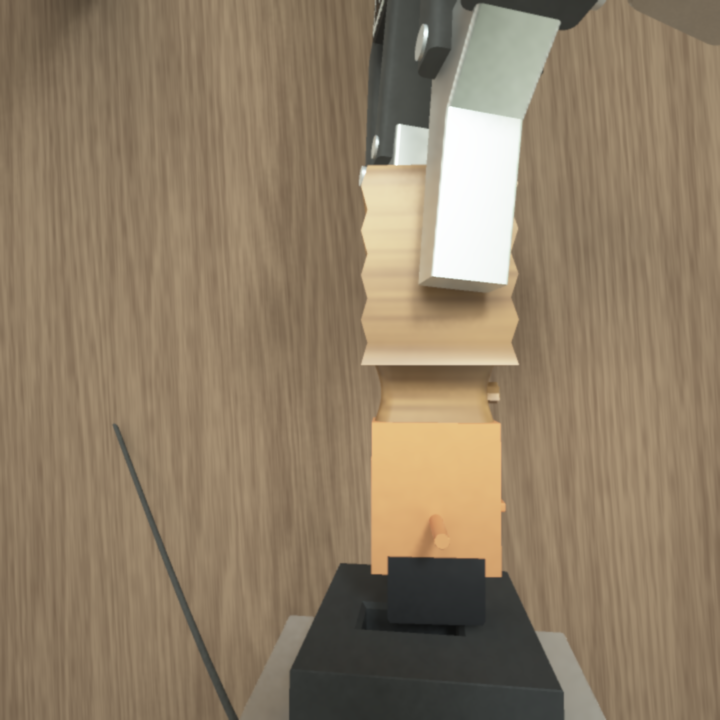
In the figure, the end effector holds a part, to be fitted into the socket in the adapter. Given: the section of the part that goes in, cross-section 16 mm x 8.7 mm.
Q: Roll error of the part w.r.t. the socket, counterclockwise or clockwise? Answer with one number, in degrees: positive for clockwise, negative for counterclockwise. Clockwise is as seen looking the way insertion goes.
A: -4

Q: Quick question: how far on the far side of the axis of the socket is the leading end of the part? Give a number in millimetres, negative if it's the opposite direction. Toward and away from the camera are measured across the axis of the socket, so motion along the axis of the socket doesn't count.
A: 0

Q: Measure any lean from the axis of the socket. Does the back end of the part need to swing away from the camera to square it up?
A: Yes

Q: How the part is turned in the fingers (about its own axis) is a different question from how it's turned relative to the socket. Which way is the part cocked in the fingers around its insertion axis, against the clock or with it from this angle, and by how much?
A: With the clock, 13°

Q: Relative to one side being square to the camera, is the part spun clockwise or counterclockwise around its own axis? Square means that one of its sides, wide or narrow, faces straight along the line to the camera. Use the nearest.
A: Counterclockwise

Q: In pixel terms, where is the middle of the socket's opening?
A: (410, 617)

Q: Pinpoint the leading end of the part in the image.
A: (433, 611)

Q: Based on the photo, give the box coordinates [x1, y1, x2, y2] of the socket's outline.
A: [360, 603, 459, 633]

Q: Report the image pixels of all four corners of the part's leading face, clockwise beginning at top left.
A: (389, 599), (474, 601), (482, 625), (389, 622)

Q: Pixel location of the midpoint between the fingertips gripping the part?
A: (429, 300)

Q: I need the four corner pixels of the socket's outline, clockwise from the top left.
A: (366, 603), (456, 608), (459, 633), (360, 626)

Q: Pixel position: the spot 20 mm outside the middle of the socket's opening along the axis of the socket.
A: (410, 500)

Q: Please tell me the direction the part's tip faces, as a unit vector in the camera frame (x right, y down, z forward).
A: [0.00, 1.00, -0.02]

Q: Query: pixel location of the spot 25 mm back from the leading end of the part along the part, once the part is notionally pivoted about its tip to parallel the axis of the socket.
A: (433, 465)

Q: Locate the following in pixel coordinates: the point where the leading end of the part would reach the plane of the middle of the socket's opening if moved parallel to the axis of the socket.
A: (433, 619)
